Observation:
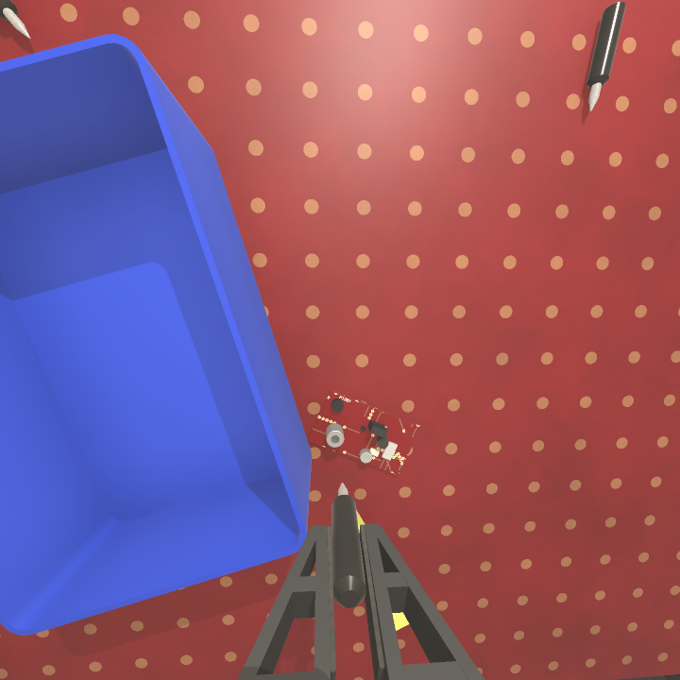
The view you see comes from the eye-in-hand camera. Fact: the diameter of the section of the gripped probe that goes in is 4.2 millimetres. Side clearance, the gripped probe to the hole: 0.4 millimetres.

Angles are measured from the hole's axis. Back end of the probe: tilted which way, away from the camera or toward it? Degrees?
Toward the camera, 3°
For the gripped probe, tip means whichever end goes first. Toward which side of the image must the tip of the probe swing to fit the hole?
Left
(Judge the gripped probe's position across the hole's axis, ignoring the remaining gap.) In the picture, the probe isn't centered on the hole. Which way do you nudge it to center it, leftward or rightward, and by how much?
Leftward, 1.3 mm
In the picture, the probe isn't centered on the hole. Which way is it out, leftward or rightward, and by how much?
Rightward, 1.3 mm
